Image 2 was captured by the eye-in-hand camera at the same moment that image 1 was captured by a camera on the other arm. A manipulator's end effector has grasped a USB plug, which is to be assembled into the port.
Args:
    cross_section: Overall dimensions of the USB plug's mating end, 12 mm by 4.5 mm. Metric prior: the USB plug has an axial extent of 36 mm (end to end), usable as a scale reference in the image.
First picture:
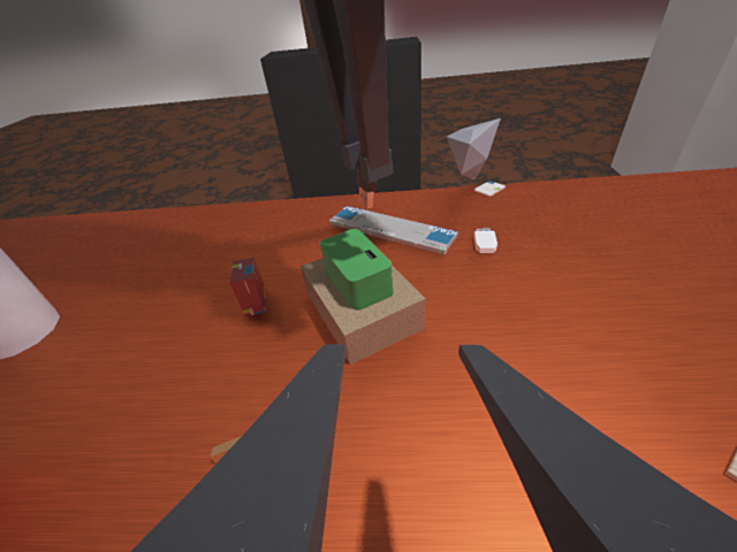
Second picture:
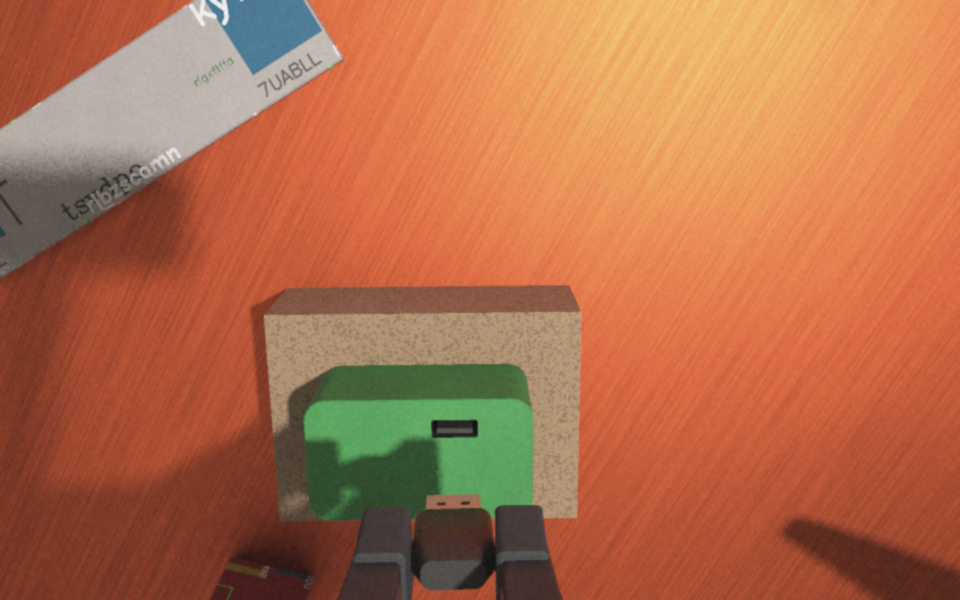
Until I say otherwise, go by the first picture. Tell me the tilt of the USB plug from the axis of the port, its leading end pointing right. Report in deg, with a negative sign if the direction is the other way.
-7
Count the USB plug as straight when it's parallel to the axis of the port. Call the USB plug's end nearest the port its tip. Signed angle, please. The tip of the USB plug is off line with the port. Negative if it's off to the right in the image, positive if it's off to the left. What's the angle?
7°
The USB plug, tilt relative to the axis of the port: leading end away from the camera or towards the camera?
Towards
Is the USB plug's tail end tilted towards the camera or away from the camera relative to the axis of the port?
Away
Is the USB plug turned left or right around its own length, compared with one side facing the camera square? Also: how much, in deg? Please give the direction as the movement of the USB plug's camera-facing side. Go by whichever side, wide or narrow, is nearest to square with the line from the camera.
Can't tell exactly from this view: probably between 6° right and 35° right. A closer look or another angle would help.
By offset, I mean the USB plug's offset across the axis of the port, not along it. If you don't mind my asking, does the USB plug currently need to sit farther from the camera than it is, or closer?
farther
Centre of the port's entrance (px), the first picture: (370, 254)
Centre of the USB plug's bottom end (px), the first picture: (366, 204)
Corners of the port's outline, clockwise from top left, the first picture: (363, 251), (369, 249), (377, 257), (371, 259)
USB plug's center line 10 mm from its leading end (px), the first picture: (366, 190)
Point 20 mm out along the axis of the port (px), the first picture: (368, 232)
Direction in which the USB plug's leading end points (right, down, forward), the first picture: [-0.04, 0.79, 0.61]
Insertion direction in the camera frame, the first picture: [0.09, 0.77, 0.64]
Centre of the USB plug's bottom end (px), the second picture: (453, 504)
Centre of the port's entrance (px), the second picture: (454, 428)
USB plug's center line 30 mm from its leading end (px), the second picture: (453, 561)
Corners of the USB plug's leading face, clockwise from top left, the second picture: (426, 495), (480, 493), (480, 512), (427, 514)
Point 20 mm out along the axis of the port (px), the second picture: (452, 460)
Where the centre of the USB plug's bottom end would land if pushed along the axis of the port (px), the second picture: (457, 427)
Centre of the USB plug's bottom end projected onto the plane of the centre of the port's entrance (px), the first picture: (371, 254)
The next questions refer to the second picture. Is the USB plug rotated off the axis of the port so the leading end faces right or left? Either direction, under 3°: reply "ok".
ok
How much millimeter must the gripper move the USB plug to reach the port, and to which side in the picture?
0.8 mm to the left
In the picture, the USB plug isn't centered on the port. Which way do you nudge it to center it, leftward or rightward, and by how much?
Leftward, 0.8 mm
